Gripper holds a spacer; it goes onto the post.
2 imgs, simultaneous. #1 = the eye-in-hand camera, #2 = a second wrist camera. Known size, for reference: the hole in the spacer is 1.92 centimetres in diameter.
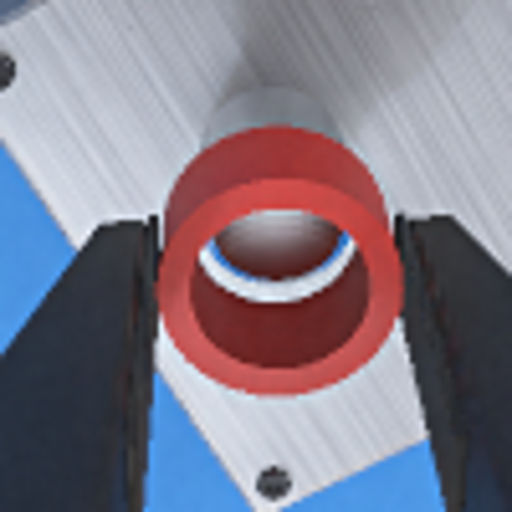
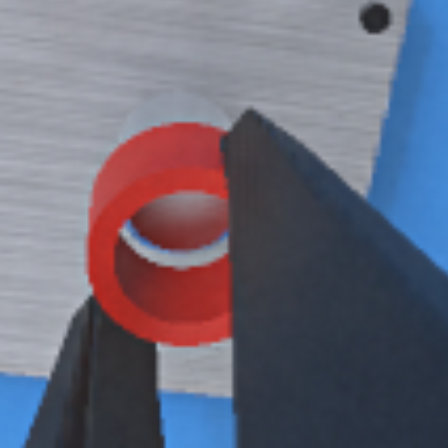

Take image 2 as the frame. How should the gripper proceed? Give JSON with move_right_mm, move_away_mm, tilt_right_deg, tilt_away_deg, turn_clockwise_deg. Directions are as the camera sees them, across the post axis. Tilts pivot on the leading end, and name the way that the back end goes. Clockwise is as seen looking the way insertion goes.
{"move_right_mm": -0.2, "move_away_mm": 0.2, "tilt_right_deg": 0, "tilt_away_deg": 0, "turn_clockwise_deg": 0}
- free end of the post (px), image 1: (277, 221)
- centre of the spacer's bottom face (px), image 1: (275, 228)
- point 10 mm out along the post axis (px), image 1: (281, 263)
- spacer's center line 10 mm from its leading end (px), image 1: (278, 272)
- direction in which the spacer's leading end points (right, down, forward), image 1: [-0.03, -0.32, 0.95]
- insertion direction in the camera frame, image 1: [-0.03, -0.33, 0.94]
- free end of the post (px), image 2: (181, 202)
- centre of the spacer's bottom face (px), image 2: (183, 207)
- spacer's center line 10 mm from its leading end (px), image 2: (186, 243)
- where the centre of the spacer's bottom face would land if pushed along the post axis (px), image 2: (183, 201)
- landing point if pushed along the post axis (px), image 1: (274, 221)
